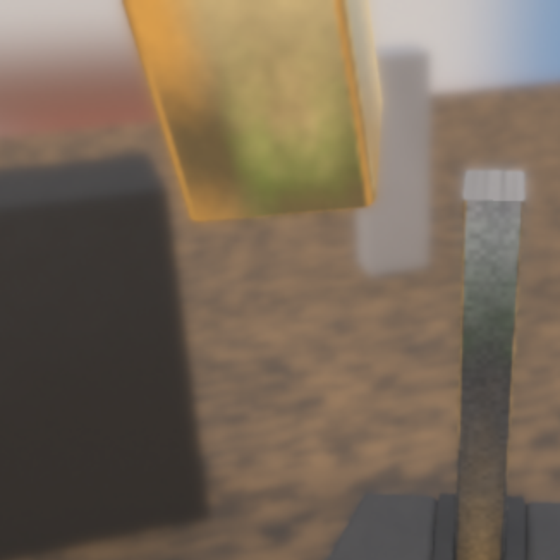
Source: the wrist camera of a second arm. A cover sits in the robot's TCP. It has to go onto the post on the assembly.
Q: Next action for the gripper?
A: Tilt the cover's back end 6° to the right and 12° further from the camera, pivoting on its leading end. Turn it 4° clockwise, as seen from its back end. Move the cover 13.3 mm to the right. Then slide it straight on.

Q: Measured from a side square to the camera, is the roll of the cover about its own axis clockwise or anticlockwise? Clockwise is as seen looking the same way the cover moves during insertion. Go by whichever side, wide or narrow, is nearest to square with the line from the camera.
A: Clockwise

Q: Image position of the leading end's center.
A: [291, 159]

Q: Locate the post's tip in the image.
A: [494, 184]

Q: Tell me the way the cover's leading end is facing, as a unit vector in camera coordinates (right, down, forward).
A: [0.12, 0.69, 0.71]

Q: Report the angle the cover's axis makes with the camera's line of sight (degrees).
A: 60

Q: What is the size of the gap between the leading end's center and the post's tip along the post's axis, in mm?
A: 1.9

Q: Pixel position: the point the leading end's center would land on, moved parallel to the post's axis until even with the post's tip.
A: [293, 187]
